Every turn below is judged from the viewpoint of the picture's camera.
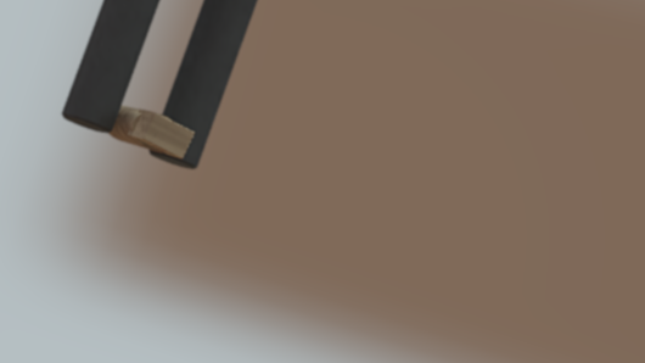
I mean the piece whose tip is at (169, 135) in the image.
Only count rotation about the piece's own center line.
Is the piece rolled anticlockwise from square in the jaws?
no
